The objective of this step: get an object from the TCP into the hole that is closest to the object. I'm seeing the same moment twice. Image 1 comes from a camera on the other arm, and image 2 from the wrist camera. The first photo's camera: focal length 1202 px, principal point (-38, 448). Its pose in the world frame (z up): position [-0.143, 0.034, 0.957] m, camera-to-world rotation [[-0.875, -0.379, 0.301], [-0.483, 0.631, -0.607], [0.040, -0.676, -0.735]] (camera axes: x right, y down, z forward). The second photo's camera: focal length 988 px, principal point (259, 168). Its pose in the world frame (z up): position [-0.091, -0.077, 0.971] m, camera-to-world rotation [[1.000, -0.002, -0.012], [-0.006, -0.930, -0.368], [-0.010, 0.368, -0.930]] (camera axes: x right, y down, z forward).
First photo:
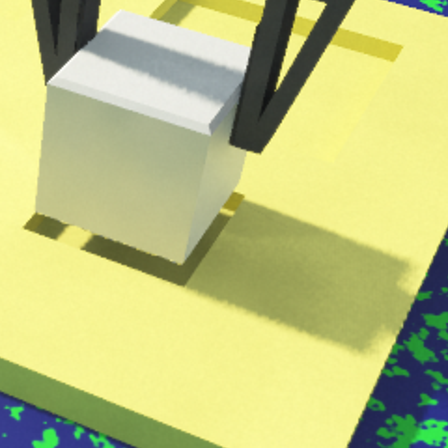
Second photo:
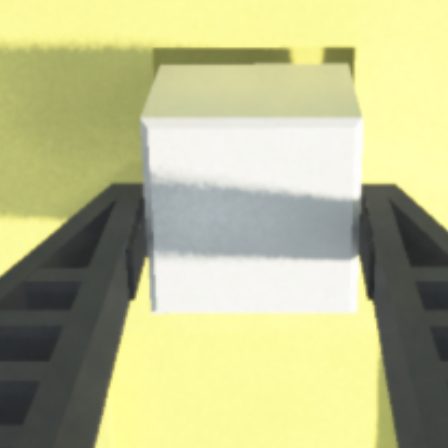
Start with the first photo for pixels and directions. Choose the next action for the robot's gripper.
It's lined up and straight, so slide it straight in.
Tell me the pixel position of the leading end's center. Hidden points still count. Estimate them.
(138, 200)
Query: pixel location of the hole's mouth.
(136, 211)
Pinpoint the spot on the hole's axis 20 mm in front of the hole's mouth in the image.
(155, 104)
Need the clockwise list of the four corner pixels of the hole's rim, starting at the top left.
(94, 144), (245, 195), (183, 287), (21, 228)
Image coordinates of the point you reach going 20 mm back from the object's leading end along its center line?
(157, 92)
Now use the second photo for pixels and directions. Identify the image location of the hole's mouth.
(254, 142)
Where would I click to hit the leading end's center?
(255, 149)
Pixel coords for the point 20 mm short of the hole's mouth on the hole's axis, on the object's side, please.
(252, 197)
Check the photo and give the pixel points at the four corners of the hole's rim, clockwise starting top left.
(152, 47), (355, 46), (350, 231), (160, 231)
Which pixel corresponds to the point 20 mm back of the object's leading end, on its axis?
(253, 206)
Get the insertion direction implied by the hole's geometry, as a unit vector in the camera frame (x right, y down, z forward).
[0.01, -0.37, 0.93]
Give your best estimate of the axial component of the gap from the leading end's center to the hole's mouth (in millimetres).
1.8 mm
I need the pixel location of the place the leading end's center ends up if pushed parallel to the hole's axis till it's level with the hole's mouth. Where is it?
(255, 145)
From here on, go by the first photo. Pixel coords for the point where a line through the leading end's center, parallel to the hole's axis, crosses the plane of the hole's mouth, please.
(136, 210)
